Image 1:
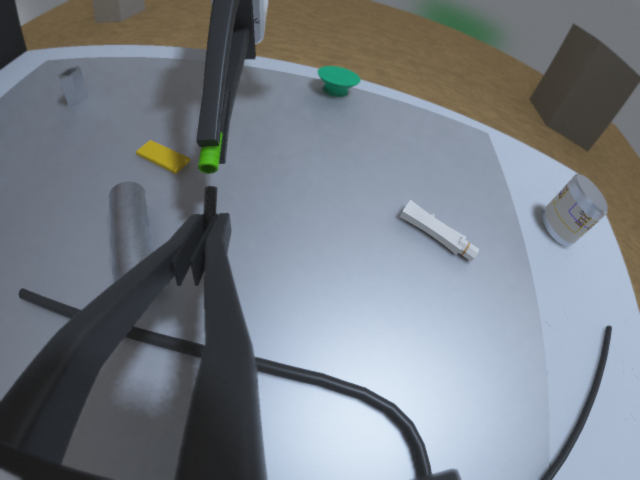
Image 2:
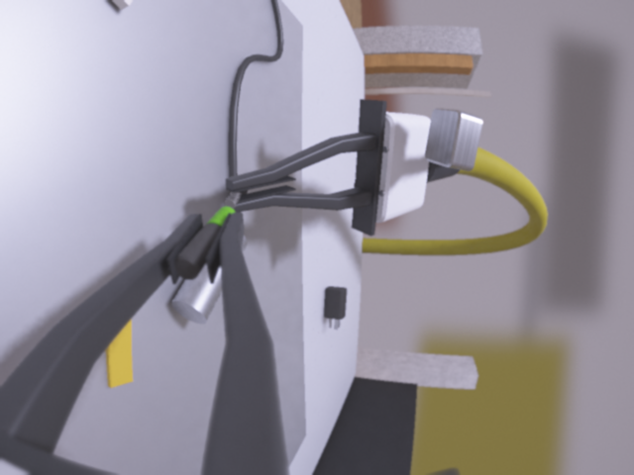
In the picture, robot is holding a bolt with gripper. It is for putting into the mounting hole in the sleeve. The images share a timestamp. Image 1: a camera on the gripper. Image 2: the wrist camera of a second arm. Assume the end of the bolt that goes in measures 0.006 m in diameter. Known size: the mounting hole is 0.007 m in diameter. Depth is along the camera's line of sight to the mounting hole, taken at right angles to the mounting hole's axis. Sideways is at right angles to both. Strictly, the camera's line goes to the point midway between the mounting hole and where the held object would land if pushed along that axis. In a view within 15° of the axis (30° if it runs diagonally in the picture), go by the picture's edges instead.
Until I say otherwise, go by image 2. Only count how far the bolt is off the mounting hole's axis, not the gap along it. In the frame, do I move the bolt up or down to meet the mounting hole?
down
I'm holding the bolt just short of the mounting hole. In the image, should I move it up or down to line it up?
down
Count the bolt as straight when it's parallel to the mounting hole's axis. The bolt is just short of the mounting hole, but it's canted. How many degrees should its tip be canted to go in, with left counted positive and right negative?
+6°
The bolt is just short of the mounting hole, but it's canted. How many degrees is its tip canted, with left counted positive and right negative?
-6°
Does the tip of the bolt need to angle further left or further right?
Further left
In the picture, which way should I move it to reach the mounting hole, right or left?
right
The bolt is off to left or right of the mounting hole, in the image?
Left
